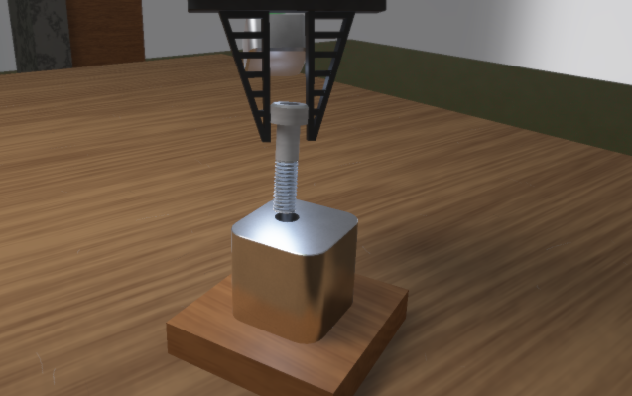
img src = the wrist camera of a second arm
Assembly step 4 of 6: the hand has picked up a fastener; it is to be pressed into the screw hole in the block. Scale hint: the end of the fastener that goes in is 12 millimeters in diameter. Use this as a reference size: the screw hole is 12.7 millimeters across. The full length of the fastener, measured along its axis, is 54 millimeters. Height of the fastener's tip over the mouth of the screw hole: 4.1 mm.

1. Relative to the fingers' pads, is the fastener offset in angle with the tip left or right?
Left
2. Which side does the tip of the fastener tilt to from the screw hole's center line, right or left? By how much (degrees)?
Left, 2 degrees
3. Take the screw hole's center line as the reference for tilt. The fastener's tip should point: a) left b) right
b
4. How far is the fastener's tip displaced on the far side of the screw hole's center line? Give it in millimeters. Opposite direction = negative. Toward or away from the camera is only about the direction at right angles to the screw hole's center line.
-0.8
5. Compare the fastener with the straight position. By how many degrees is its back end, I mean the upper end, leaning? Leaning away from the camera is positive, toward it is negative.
+7°
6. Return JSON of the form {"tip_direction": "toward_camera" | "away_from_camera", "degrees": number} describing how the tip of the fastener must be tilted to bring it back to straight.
{"tip_direction": "away_from_camera", "degrees": 7}
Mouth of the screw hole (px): [286, 217]
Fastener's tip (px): [284, 210]
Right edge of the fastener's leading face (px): [295, 211]
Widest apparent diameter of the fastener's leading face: 22 px
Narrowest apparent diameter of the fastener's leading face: 7 px
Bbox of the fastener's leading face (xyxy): [273, 207, 295, 213]
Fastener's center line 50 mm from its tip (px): [289, 112]
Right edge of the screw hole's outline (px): [299, 217]
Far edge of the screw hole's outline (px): [287, 211]
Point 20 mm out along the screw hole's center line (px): [287, 180]
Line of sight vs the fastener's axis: 73 degrees
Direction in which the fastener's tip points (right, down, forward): [-0.05, 0.98, 0.20]
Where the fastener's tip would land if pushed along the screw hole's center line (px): [284, 217]
